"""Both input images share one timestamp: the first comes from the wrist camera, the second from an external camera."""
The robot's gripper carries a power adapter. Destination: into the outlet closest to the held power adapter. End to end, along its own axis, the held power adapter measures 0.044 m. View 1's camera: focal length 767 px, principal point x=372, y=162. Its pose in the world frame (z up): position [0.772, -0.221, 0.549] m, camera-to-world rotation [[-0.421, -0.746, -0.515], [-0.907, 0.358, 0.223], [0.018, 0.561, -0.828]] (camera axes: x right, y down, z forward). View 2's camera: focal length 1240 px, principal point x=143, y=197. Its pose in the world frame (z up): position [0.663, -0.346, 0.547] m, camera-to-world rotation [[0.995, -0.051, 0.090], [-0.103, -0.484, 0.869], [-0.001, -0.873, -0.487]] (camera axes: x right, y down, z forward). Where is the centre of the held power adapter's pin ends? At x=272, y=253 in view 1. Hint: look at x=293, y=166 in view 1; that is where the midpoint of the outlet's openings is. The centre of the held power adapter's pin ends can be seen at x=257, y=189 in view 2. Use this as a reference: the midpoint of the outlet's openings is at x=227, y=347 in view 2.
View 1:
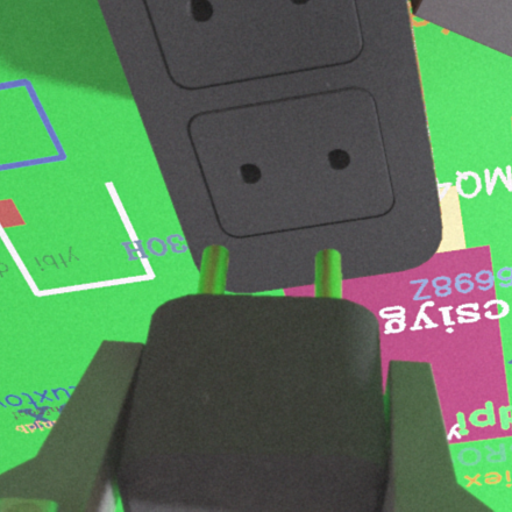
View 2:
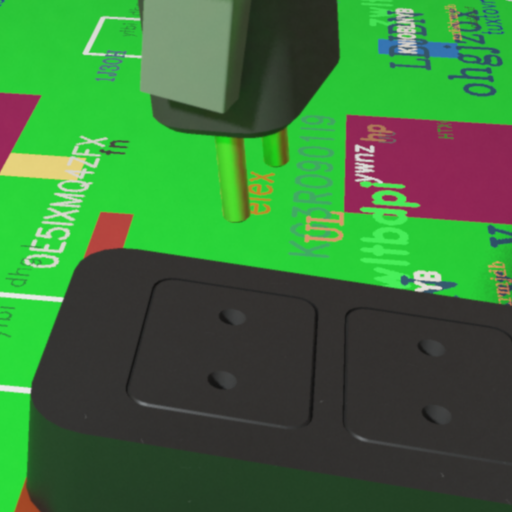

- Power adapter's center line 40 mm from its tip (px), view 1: x=256, y=478
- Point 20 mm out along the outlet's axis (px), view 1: x=284, y=220
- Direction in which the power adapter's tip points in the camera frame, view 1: [-0.05, -0.65, 0.76]
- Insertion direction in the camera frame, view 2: [-0.08, 0.86, 0.50]
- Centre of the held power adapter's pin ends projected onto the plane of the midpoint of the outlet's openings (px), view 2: x=235, y=346
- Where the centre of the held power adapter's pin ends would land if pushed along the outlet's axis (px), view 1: x=289, y=161
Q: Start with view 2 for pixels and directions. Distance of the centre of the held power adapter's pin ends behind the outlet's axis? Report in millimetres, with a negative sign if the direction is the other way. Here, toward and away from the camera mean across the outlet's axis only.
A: 1
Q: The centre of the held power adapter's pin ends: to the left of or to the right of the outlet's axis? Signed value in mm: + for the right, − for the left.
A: 1
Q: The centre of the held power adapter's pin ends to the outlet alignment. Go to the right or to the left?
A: Left
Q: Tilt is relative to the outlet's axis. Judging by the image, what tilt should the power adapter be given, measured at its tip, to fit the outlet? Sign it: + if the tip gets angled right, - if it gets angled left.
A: -12°
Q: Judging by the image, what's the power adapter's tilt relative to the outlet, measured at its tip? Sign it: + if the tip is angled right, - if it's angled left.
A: 12°
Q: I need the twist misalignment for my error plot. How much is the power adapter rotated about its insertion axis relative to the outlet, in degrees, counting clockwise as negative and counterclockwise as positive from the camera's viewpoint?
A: -16°
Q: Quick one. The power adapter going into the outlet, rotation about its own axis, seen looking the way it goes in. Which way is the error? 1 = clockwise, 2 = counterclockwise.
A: 1
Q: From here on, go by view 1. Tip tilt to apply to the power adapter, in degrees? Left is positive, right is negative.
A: -5°
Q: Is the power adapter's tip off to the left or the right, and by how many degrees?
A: The left, 5°
